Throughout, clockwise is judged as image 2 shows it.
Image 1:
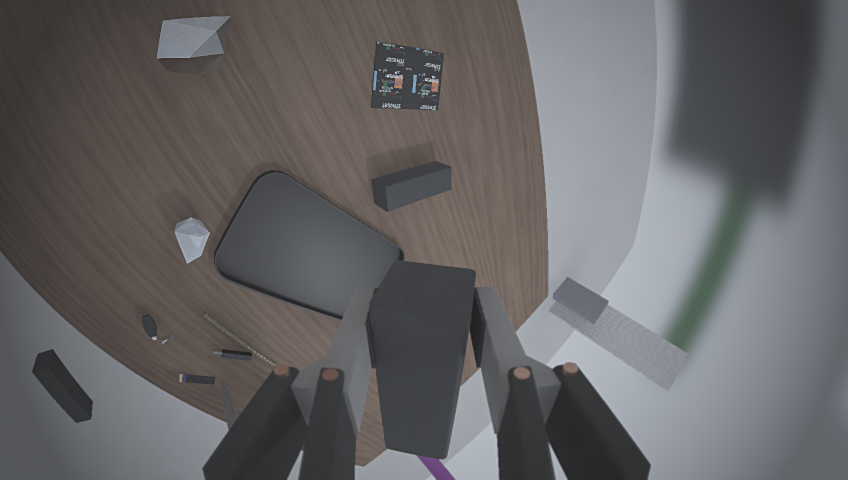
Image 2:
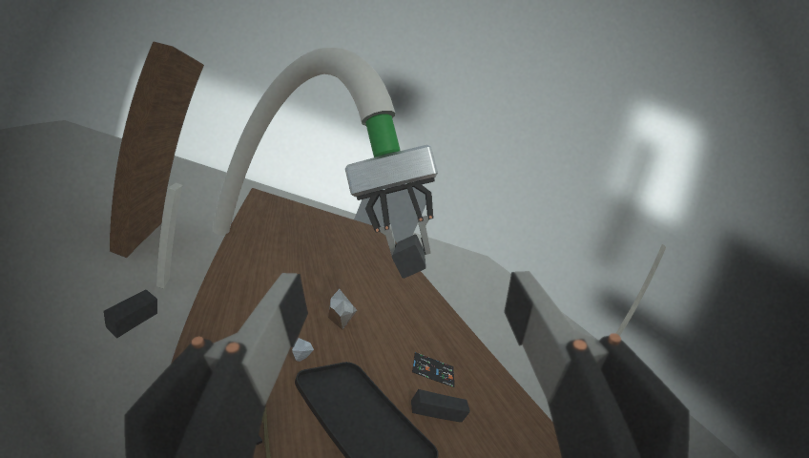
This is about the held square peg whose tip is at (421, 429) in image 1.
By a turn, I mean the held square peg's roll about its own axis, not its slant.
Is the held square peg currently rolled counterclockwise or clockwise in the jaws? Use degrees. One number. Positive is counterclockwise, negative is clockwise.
12

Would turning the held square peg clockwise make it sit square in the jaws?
Yes
